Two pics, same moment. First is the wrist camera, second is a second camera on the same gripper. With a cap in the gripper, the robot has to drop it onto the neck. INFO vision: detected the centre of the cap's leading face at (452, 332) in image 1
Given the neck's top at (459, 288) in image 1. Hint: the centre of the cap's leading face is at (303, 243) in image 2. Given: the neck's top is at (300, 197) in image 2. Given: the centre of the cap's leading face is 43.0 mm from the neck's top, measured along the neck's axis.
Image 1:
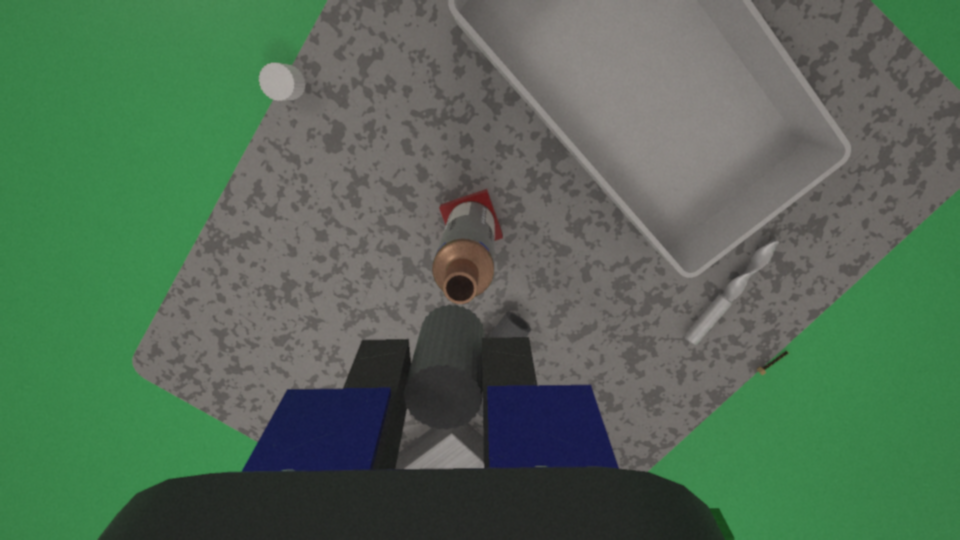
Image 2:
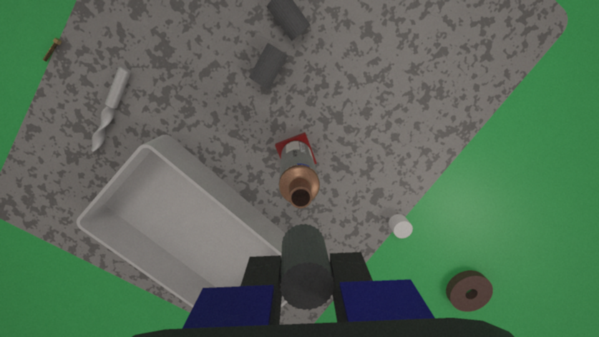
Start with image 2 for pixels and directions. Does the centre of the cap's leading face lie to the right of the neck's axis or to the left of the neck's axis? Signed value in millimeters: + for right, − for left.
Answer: -0.9

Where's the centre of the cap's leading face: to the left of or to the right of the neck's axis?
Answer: Left

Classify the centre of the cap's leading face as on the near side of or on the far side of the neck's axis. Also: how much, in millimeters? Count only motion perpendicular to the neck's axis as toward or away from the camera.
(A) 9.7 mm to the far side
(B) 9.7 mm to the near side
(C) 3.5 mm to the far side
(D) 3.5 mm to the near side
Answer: C

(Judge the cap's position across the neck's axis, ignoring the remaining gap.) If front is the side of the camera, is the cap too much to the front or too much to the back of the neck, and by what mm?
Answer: Too much to the back, 3.5 mm.

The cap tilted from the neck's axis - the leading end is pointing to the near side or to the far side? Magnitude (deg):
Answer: Far side, 3°

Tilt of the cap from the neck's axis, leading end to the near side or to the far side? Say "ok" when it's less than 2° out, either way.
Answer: Far side
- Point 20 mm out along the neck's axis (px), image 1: (456, 310)
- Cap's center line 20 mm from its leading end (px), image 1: (446, 372)
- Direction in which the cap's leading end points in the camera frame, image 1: [0.03, -0.39, 0.92]
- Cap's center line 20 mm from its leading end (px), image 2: (305, 269)
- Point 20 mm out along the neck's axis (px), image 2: (302, 213)
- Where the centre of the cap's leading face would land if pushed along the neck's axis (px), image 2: (299, 203)
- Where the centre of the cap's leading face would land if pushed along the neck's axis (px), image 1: (461, 279)

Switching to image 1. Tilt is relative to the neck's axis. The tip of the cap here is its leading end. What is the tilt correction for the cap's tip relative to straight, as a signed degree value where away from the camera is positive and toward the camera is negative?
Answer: +3°

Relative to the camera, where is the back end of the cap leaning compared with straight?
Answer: Away from the camera
